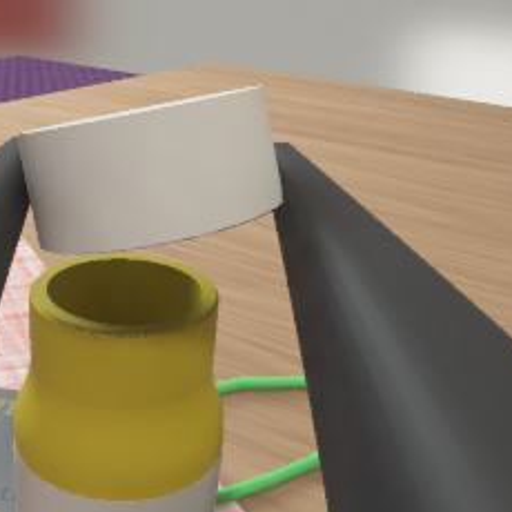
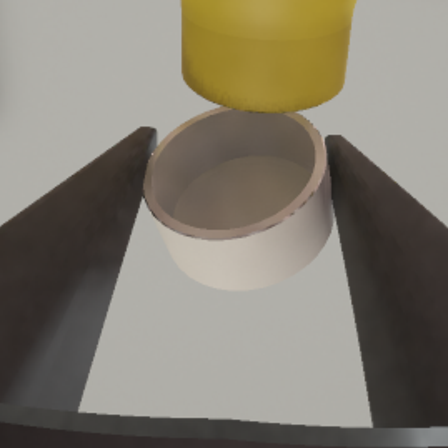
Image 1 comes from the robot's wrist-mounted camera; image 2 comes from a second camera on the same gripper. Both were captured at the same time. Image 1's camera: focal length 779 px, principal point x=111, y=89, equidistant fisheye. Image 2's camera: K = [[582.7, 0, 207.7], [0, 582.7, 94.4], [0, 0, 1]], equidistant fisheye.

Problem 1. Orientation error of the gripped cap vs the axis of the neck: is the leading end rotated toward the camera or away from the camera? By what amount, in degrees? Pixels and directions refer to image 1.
Toward, 11 degrees
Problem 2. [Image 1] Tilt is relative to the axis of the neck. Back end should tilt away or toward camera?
toward
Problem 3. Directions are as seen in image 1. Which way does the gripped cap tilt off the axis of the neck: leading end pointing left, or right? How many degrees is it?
Right, 13 degrees
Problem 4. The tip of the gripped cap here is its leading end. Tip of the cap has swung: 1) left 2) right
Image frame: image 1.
2
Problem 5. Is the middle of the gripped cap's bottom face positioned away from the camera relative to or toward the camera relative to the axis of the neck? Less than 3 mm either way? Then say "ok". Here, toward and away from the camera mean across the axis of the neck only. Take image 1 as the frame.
Toward
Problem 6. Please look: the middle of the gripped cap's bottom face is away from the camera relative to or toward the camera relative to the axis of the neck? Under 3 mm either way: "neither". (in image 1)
Toward
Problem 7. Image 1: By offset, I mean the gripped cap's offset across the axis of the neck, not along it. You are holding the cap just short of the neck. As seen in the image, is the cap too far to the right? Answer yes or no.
Yes
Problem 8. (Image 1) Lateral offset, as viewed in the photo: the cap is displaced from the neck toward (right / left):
Right
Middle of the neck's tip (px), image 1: x=124, y=289
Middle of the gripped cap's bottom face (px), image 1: x=161, y=222
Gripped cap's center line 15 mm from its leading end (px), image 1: x=141, y=118
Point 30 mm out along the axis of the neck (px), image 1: x=131, y=102
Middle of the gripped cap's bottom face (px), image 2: x=231, y=163
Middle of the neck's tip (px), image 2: x=263, y=75
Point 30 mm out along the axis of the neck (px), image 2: x=255, y=203
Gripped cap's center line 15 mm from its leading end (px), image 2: x=247, y=214
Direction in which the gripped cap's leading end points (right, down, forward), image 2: [-0.24, -0.77, -0.60]
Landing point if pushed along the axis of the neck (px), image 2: x=234, y=93
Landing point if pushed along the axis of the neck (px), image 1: x=156, y=313
